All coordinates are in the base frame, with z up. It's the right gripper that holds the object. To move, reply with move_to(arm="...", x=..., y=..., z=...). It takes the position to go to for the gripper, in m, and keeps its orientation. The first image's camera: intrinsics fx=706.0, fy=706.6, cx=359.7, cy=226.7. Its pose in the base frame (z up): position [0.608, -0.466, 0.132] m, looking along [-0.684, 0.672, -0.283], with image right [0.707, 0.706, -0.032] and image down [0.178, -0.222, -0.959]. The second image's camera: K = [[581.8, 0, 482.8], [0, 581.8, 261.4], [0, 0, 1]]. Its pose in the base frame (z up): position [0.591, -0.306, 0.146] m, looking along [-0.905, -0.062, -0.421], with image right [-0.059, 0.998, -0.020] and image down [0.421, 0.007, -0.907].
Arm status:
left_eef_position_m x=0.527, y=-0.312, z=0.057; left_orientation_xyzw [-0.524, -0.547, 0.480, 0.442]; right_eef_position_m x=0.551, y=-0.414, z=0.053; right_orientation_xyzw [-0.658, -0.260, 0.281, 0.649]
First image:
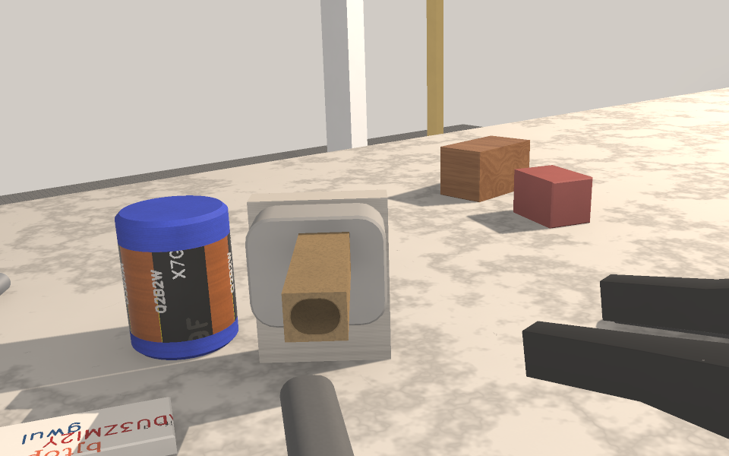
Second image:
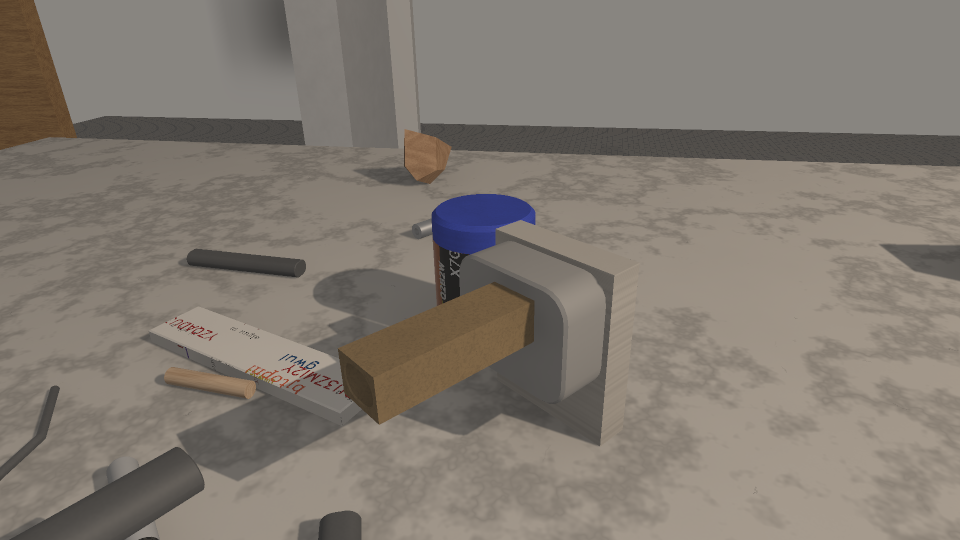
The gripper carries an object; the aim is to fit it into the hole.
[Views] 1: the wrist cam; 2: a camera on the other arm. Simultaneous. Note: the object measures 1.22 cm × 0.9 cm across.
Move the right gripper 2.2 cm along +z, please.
move_to(arm="right", x=0.551, y=-0.414, z=0.075)

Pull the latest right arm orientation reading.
[-0.658, -0.260, 0.281, 0.649]

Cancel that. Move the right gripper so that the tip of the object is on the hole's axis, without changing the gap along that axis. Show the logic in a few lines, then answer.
Now at x=0.551, y=-0.414, z=0.053
Move by x=-0.001, y=-0.001, z=0.000
x: 0.551 - 0.001 = 0.550
y: -0.414 - 0.001 = -0.415
z: 0.053 + 0.000 = 0.053
So: move_to(arm="right", x=0.550, y=-0.415, z=0.053)
